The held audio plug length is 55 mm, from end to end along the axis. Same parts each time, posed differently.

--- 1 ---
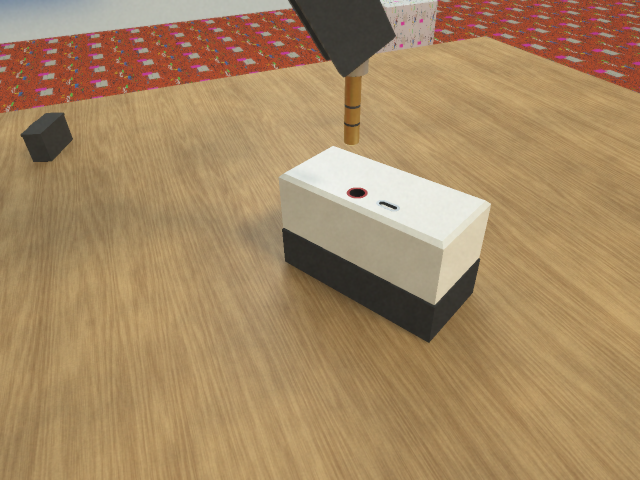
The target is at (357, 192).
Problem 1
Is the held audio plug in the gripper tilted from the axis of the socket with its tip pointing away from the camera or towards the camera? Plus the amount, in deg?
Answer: 2° away

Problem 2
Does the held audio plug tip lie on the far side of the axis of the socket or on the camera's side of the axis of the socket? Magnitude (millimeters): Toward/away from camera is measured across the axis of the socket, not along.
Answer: 1 mm to the camera's side

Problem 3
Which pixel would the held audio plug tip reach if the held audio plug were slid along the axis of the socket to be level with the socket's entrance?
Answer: (350, 194)

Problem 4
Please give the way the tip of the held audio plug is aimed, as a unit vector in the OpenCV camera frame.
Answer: [0.02, 0.77, 0.64]

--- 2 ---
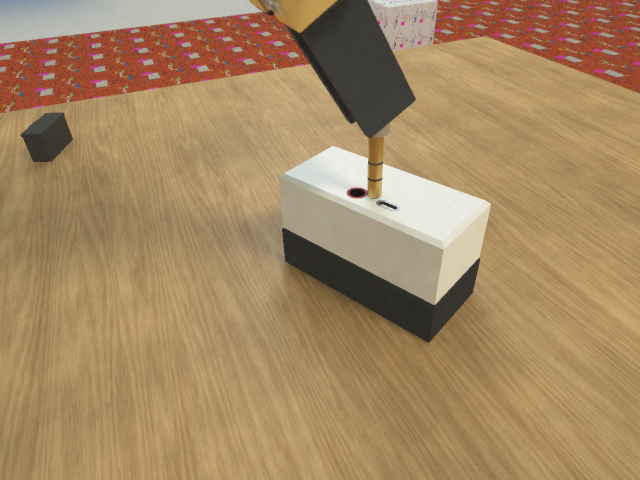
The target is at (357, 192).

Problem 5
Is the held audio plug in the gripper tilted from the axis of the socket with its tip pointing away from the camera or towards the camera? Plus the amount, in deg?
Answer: 2° towards

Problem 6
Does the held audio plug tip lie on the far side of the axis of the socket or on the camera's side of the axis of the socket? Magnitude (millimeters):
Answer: 3 mm to the camera's side

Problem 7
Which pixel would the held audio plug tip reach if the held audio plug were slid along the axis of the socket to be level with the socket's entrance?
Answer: (374, 197)

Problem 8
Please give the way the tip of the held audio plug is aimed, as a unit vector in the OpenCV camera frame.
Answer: [0.04, 0.81, 0.58]

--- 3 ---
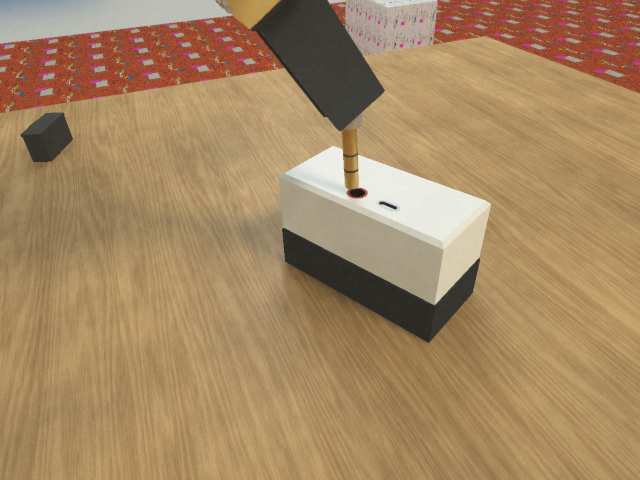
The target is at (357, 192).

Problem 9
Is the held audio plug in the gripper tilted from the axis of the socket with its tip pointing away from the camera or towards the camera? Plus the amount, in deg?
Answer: 1° away

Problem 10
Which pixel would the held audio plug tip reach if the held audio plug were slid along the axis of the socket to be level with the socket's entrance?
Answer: (351, 192)

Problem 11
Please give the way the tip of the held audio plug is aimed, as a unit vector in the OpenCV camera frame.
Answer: [0.08, 0.79, 0.61]

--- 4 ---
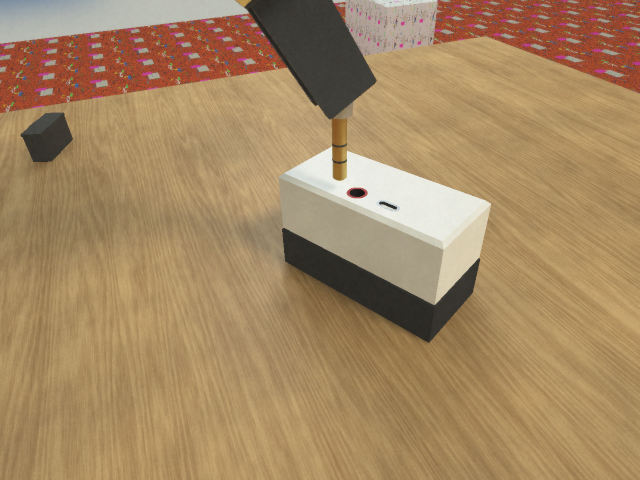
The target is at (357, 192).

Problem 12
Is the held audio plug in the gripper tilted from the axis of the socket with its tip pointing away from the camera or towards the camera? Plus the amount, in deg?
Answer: 0°

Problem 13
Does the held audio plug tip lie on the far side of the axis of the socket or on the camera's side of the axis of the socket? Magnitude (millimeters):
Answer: 1 mm to the far side

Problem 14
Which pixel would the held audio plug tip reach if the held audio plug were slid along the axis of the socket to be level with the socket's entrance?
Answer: (339, 191)

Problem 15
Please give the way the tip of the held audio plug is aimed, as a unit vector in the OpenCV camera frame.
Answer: [0.03, 0.79, 0.61]
